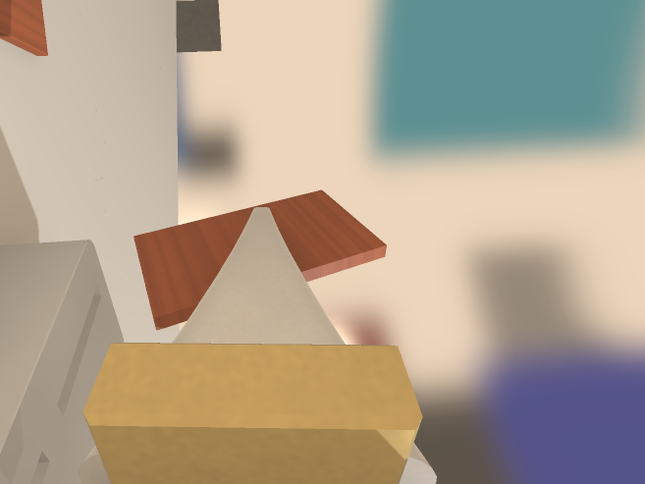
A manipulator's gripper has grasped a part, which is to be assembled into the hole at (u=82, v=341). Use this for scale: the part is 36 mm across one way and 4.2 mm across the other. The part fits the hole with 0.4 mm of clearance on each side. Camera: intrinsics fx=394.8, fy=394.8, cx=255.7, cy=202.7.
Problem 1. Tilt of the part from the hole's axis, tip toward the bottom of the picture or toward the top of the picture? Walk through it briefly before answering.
Tip at [143, 277]
50 mm back along its center line: [306, 231]
If it were straight, that would be at [324, 264]
The difference has a component of 37.6 px toward the top of the picture
At about 3.4 px/mm, that's 37.6 / 3.4 = 11.1 mm
Its back end leans asin(11.1 / 50) = 13° that way, so its tip points toward the bottom of the picture
Answer: down
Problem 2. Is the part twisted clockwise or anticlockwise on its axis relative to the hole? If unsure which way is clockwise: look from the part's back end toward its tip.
clockwise
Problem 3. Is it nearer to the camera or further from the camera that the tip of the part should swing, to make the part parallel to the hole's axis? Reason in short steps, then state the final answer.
If it were straight, the part would be seen about 78° from end-on
It's seen about 90° from end-on
Its back end leans 90 - 78 = 12° further from the camera, so its tip points nearer to the camera
Answer: further
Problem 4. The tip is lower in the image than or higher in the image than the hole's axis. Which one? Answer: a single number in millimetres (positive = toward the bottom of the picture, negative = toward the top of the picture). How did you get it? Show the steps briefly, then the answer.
Tip at [143, 277], hole at [82, 341]
Gap along the axis ≈ 16.2 mm
Pushed straight in, it lands at [82, 281]
Its miss has a component of 60.2 px toward the top of the picture
Scale that way ≈ 3.89 px/mm
Offset = 60.2 / 3.89 = 15.5 mm
Answer: -15.5
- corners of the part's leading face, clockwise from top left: [133, 236], [136, 247], [156, 330], [153, 318]
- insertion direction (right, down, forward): [-1.00, 0.06, -0.07]
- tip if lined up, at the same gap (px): [145, 336]
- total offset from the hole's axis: 15.6 mm
